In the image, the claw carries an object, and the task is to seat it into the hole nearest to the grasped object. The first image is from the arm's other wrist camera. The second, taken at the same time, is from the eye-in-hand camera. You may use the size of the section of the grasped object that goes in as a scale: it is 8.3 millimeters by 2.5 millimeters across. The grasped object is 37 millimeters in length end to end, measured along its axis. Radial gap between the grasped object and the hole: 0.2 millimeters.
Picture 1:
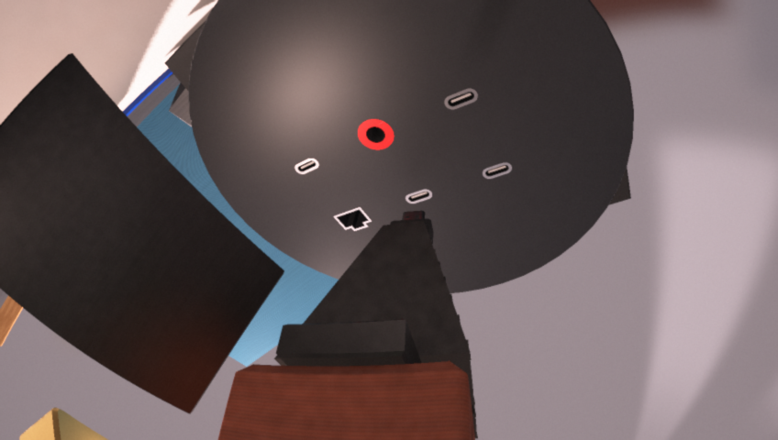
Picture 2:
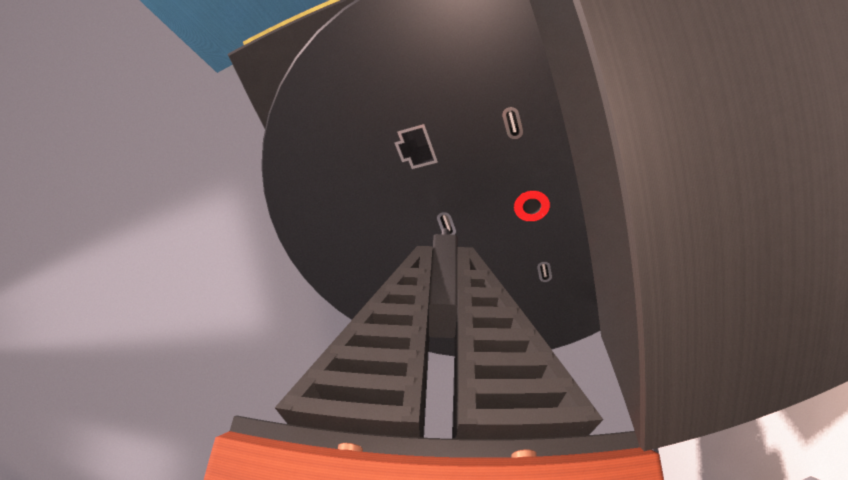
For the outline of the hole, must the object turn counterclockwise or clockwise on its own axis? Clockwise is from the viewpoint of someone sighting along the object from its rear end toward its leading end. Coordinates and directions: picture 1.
counterclockwise

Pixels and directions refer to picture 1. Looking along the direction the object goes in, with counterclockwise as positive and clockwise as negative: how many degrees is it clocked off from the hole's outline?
-18°

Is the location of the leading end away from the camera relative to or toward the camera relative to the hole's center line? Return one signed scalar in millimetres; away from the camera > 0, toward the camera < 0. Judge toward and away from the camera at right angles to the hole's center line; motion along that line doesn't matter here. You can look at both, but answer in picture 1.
0

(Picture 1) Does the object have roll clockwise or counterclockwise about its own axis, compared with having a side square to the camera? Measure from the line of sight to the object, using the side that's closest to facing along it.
counterclockwise
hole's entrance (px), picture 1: [418, 196]
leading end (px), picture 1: [414, 213]
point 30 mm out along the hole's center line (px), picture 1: [410, 258]
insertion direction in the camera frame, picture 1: [0.14, -0.72, 0.68]
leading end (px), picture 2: [445, 237]
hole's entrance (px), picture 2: [446, 224]
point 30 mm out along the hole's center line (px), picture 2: [441, 283]
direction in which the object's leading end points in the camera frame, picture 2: [0.06, -0.62, 0.78]
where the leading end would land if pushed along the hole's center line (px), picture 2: [446, 222]
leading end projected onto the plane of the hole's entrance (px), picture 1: [416, 196]

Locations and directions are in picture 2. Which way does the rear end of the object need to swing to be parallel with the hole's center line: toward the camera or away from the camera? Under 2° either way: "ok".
ok

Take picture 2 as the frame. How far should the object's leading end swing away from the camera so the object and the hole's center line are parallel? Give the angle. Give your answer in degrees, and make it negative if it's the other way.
1
